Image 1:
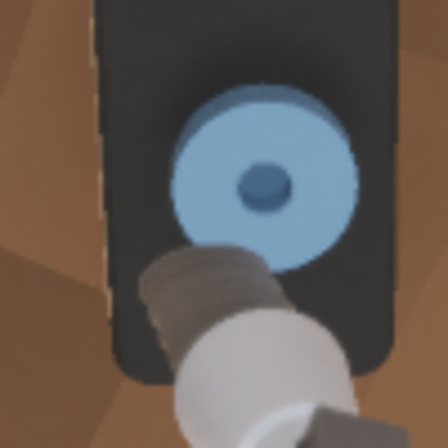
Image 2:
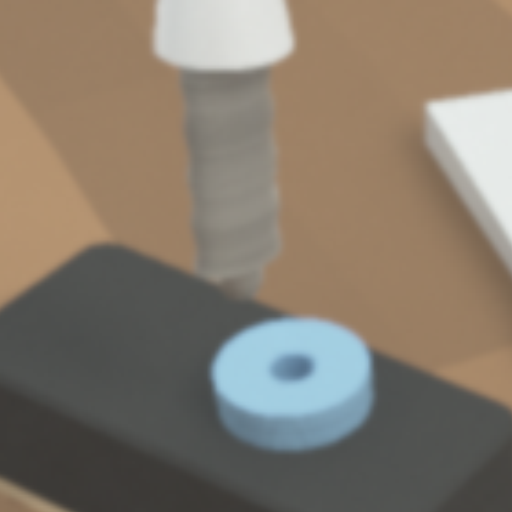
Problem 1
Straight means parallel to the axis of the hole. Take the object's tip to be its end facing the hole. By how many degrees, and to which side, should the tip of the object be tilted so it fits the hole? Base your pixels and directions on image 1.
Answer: 9° to the right

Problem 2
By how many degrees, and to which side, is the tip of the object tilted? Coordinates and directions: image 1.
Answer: 9° to the left

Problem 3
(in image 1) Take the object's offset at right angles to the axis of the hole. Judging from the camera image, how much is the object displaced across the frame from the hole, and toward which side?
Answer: 8.2 mm toward the left

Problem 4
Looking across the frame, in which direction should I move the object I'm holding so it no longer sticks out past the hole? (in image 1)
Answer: To the right.

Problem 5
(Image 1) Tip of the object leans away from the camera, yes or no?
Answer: Yes

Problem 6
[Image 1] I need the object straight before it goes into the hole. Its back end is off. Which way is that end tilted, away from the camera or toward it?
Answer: Toward the camera.

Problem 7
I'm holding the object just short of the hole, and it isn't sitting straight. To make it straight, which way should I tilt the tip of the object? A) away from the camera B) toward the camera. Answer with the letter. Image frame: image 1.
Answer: B
